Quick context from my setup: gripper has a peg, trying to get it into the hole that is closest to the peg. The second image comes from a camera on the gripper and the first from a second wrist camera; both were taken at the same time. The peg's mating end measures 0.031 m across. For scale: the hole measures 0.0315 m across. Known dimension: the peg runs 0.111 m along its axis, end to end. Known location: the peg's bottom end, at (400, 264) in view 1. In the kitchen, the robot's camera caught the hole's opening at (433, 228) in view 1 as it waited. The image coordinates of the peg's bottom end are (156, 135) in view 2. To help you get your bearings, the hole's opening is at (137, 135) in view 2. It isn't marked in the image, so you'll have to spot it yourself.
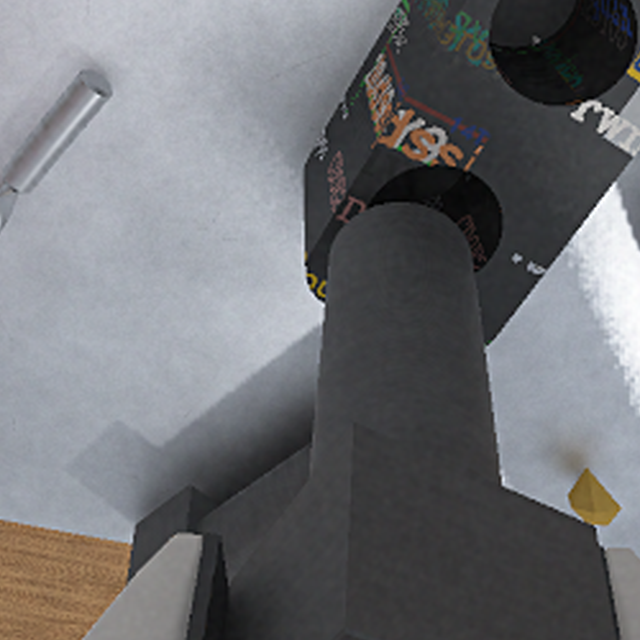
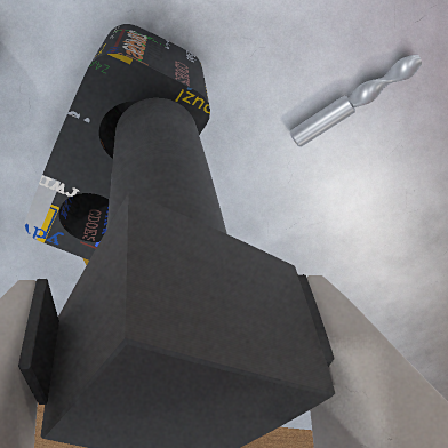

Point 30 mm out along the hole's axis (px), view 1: (454, 301)
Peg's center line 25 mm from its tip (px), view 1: (402, 334)
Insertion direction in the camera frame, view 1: [-0.04, -0.68, 0.73]
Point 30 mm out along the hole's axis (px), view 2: (130, 176)
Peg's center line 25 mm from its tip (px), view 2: (159, 168)
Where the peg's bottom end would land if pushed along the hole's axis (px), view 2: (157, 126)
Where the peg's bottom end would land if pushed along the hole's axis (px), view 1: (397, 247)
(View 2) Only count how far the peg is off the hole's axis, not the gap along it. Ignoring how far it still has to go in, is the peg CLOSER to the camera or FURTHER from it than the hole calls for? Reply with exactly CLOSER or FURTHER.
CLOSER
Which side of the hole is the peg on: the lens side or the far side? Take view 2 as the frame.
the lens side
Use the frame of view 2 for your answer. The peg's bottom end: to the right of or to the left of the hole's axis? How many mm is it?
7 mm right
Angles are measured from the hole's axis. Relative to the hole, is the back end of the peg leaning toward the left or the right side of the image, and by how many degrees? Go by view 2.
Toward the right side, 5 degrees
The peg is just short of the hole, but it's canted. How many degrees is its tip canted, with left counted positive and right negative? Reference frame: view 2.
+5°
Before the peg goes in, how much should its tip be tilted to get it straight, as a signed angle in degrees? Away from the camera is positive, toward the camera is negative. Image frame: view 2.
-3°
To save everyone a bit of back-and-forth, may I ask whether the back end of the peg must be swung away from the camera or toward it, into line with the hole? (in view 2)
Away
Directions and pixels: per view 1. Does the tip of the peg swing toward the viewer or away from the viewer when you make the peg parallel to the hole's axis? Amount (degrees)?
1° away
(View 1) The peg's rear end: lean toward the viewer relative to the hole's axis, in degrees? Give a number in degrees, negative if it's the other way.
-1
